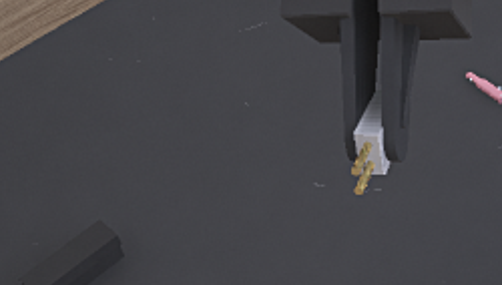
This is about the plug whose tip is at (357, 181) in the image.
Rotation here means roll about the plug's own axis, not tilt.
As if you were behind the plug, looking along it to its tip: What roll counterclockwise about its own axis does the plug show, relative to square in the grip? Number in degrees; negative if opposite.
+1
